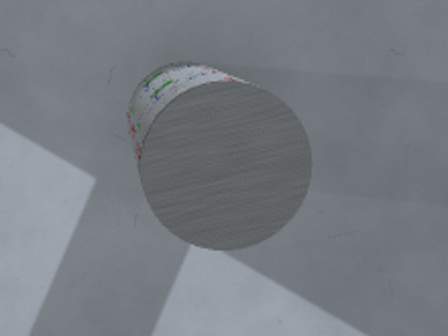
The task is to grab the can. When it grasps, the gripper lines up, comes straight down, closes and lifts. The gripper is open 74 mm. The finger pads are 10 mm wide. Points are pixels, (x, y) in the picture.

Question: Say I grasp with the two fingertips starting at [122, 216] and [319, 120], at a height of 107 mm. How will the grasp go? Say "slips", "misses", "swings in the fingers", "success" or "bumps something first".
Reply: success
